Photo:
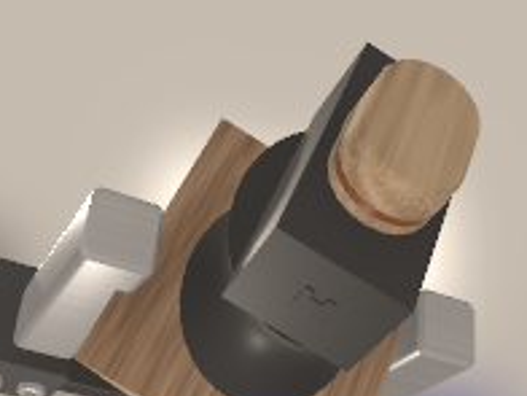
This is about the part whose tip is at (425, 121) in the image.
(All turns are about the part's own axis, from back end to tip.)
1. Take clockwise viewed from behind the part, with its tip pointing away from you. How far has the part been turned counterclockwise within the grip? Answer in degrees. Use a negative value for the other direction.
19

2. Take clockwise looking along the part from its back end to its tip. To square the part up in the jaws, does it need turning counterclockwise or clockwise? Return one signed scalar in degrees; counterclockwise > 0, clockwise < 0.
-19

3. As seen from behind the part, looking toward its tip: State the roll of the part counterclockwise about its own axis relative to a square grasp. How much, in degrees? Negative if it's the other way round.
19

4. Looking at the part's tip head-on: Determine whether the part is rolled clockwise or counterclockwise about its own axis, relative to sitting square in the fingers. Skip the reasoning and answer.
clockwise
